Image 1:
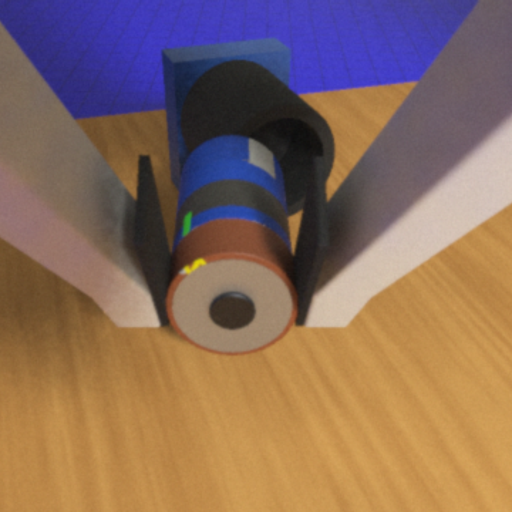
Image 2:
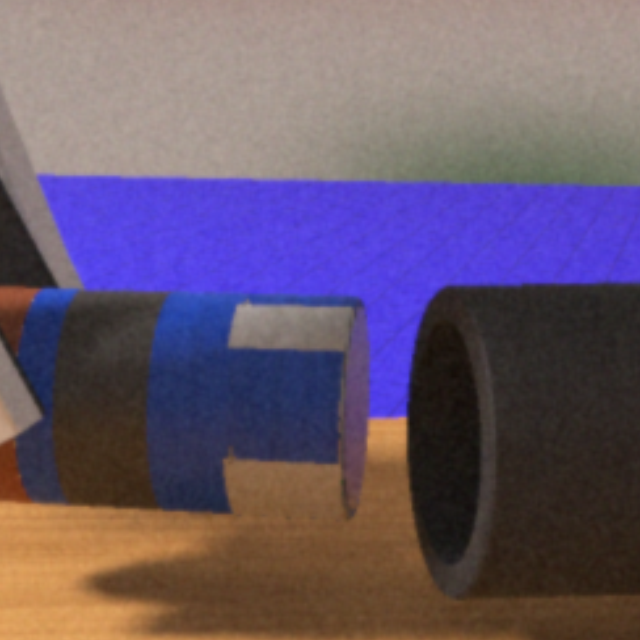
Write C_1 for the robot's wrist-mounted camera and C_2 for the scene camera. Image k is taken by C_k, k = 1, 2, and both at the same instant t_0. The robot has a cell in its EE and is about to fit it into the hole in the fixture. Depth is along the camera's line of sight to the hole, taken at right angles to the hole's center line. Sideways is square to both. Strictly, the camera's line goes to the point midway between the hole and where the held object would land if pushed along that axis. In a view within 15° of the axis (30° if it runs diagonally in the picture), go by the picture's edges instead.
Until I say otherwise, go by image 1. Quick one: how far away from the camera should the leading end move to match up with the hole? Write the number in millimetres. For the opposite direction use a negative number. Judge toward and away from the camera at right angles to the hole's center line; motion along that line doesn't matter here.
10.2
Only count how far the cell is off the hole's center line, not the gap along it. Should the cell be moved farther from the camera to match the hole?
Yes
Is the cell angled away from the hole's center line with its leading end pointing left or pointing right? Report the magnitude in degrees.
Right, 16 degrees
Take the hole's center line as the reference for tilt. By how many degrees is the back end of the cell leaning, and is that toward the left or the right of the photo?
16°, toward the left.
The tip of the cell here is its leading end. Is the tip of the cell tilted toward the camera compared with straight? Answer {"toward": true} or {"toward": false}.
{"toward": false}
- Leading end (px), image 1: (232, 183)
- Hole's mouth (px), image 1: (279, 167)
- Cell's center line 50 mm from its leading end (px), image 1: (232, 309)
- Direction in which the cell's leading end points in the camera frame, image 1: [-0.03, -0.68, 0.74]
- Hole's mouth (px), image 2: (445, 442)
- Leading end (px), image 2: (357, 408)
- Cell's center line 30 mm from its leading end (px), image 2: (105, 398)
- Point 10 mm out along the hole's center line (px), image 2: (354, 445)
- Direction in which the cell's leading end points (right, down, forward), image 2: [0.96, 0.04, -0.27]
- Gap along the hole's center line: 6.0 mm
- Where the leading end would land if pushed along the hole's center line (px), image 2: (408, 407)
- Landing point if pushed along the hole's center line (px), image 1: (224, 173)
